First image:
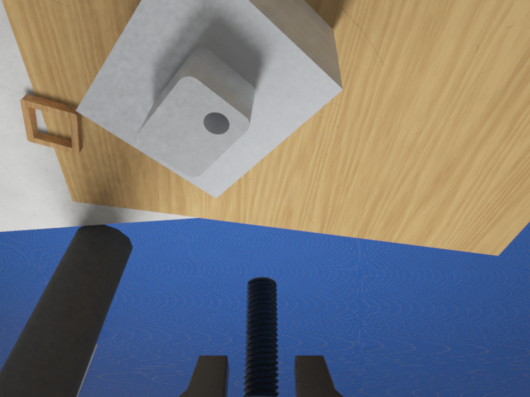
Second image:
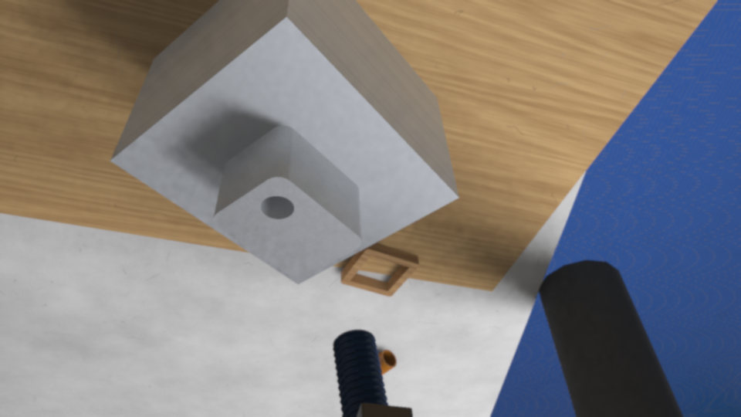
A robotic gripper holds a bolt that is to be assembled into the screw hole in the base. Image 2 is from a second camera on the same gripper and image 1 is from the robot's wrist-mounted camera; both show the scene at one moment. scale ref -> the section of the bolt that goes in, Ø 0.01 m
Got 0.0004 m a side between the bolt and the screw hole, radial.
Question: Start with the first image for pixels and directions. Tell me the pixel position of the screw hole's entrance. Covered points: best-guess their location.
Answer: (216, 123)

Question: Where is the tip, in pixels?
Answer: (261, 283)

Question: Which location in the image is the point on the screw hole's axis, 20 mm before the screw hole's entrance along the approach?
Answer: (207, 153)

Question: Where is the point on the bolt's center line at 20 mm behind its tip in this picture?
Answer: (261, 345)

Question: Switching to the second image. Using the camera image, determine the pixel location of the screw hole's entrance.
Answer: (277, 207)

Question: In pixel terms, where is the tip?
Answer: (353, 341)

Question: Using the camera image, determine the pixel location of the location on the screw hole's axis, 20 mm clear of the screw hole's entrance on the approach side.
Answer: (272, 255)

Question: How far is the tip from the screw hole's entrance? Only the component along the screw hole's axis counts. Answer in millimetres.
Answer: 61.9 mm

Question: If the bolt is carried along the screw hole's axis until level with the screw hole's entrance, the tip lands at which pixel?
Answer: (349, 161)

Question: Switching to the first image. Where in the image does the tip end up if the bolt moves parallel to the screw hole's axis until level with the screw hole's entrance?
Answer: (272, 163)

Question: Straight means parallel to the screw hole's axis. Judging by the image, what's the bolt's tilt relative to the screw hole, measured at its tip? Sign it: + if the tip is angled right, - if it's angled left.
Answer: -4.9°

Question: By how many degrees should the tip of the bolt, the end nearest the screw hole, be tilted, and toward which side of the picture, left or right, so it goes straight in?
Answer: 4.9° to the right

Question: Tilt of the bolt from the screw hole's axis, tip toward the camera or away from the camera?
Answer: Toward

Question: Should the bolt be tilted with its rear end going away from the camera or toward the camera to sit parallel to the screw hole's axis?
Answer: Toward

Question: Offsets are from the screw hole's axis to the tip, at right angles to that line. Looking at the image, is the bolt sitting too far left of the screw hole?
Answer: No

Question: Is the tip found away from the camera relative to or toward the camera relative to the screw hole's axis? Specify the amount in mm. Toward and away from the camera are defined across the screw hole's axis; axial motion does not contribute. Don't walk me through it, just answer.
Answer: 15.4 mm away

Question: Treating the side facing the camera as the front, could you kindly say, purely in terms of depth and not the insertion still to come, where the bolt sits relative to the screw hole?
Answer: Behind it
